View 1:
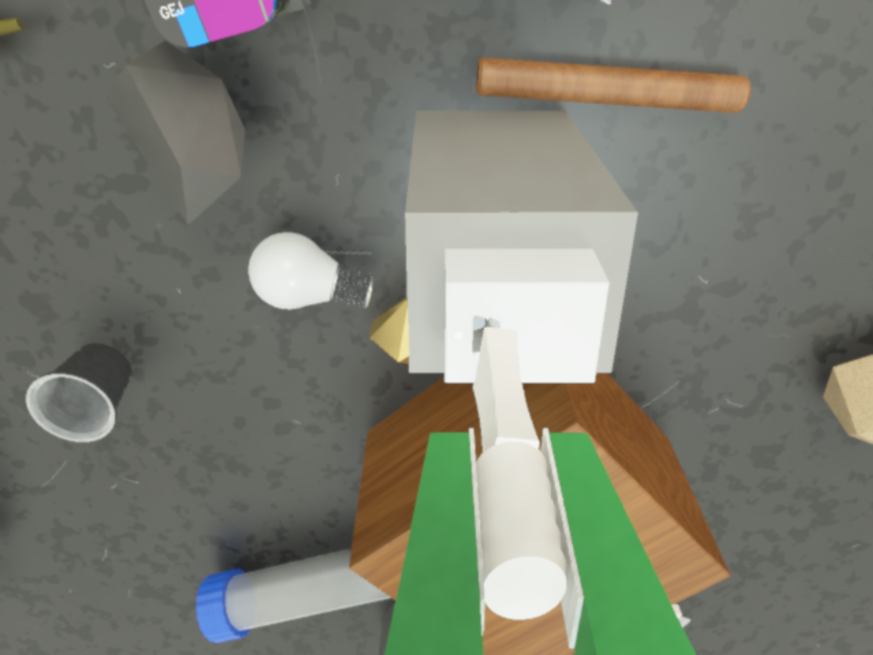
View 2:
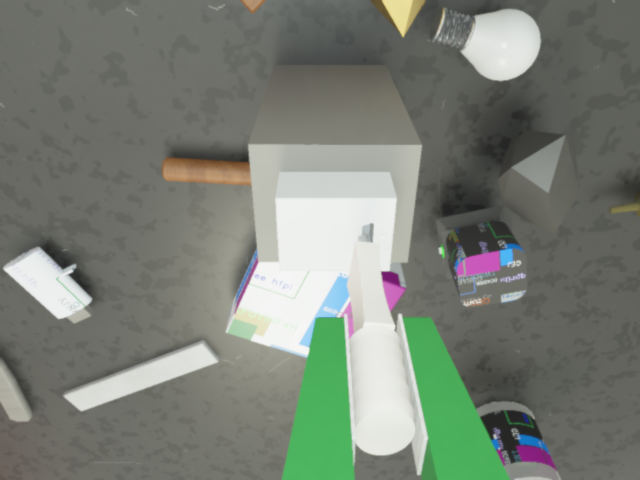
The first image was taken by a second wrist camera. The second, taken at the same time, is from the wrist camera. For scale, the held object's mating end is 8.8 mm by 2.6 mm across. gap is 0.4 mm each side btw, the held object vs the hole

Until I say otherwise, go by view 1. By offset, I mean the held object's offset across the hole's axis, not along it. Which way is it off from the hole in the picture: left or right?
Right

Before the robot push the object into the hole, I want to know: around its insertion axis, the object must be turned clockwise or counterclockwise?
Counterclockwise

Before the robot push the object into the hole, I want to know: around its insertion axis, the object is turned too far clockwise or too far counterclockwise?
Too far clockwise

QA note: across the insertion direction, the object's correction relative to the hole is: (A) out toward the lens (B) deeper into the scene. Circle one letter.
B

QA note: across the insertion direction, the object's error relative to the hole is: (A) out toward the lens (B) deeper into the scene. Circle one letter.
A

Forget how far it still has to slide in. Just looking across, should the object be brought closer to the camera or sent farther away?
farther away
